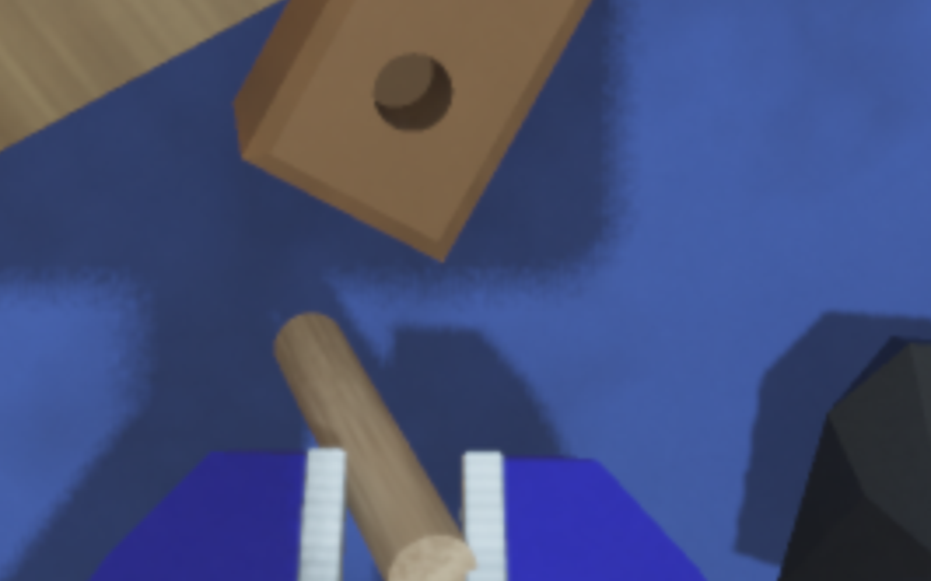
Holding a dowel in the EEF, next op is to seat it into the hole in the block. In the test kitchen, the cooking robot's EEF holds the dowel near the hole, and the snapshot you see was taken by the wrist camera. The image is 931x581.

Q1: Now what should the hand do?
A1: Swing the dowel's rear end 7.6° left and 5.1° up in the image, pivoting on its tip. Move the dowel 9.8 mm right and 17.9 mm up in the image. Then push it straight in.
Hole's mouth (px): [413, 92]
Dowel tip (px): [309, 345]
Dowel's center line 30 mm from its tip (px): [408, 530]
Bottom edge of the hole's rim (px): [413, 132]
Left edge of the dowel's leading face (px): [274, 348]
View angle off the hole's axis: 12.4°
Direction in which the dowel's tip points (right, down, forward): [-0.27, -0.22, 0.94]
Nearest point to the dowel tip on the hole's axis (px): [433, 118]
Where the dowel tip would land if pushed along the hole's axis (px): [299, 302]
